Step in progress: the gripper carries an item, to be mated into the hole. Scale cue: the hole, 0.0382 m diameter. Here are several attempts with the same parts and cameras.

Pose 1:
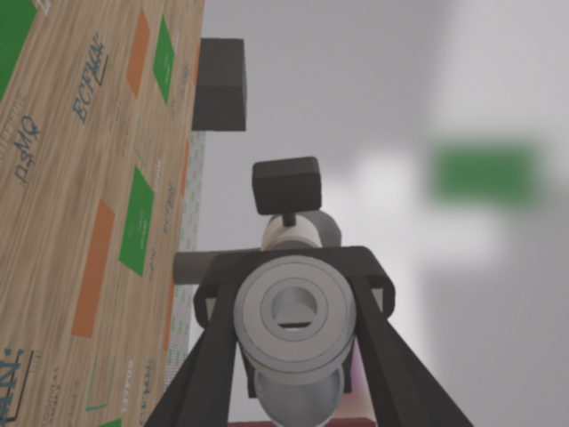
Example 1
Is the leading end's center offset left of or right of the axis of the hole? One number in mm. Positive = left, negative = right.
0
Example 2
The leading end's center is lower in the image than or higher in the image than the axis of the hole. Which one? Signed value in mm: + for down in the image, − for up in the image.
-3
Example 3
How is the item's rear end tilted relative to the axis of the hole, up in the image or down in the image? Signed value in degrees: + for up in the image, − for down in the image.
3
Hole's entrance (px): [298, 376]

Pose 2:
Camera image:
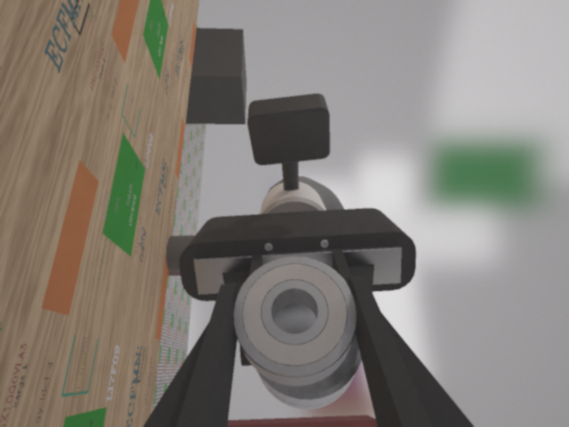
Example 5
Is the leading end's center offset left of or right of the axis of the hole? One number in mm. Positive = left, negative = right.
3
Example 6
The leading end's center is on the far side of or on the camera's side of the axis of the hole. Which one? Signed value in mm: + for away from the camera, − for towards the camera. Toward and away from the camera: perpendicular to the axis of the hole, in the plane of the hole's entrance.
-1
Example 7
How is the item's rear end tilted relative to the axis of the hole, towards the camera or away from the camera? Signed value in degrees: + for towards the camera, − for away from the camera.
0
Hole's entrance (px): [305, 334]

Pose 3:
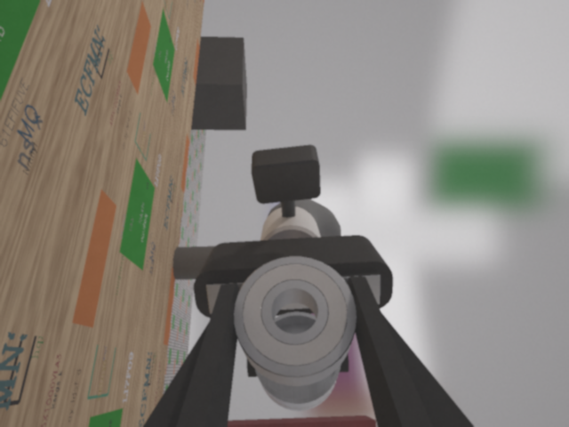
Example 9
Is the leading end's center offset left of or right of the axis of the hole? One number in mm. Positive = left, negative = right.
0
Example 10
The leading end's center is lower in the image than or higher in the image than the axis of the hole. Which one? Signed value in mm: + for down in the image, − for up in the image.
6
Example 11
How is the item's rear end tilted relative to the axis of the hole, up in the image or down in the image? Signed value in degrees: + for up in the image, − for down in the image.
0
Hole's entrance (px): [297, 354]

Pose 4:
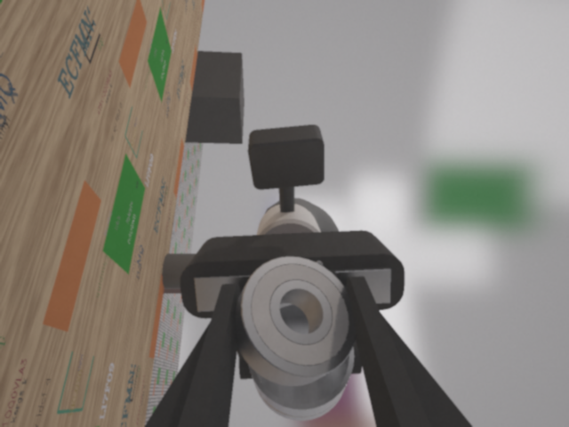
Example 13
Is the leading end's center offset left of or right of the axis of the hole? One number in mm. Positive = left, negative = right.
4
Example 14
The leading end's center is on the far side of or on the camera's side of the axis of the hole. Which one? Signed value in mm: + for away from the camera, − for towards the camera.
-1
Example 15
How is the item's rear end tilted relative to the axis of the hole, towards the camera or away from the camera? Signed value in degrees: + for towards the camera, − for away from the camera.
2
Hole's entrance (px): [300, 349]

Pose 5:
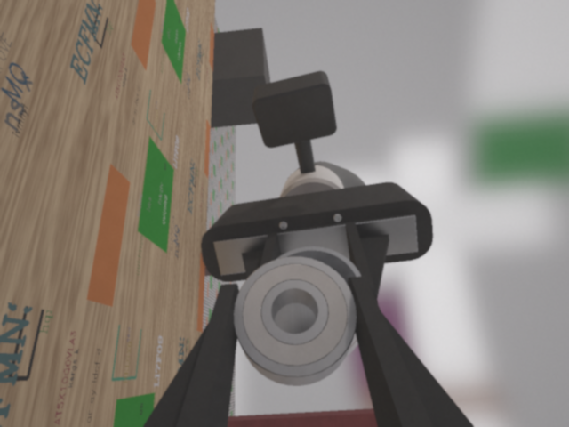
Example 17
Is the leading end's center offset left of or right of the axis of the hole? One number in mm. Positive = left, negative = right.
8
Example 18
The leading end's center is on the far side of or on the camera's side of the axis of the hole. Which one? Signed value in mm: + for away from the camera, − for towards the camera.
-13
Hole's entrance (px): [309, 294]

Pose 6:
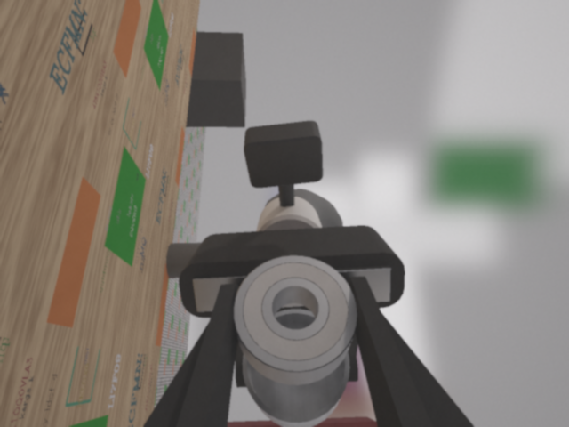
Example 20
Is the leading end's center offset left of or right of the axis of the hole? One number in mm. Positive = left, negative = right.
0
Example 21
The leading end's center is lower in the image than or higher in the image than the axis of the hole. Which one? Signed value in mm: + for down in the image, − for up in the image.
-4
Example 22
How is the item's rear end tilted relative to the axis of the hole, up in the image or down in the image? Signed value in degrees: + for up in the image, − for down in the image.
4
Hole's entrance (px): [295, 360]

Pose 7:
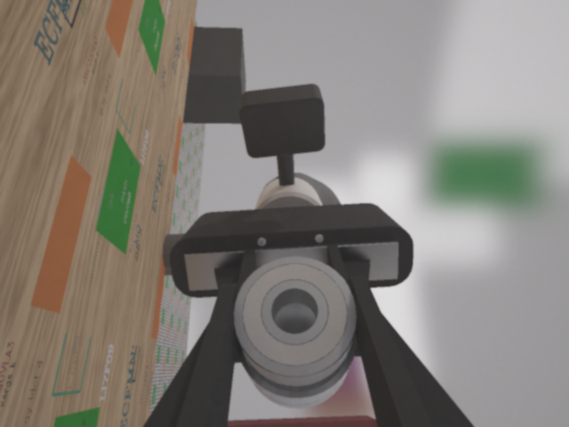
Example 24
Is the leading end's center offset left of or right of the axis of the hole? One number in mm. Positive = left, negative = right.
0
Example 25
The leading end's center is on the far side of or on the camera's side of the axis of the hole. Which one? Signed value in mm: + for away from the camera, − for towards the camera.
0
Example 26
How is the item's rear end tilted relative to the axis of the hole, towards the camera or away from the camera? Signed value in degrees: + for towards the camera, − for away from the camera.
0
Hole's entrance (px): [295, 330]

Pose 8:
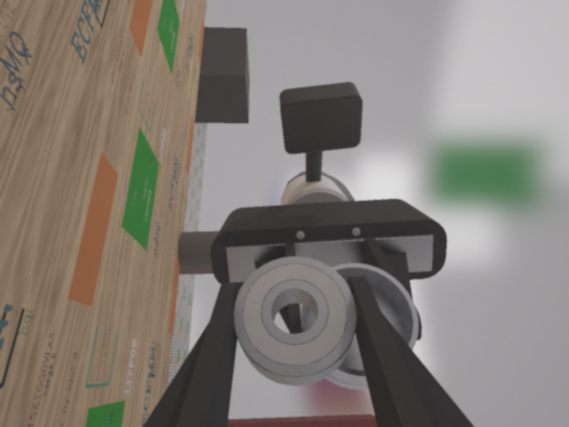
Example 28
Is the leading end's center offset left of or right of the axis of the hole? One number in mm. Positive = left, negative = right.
21
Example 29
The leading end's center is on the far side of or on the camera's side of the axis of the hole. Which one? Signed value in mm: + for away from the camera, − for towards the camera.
-12
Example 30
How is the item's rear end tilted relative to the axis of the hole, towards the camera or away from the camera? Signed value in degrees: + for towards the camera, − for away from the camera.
0
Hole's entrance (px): [358, 314]
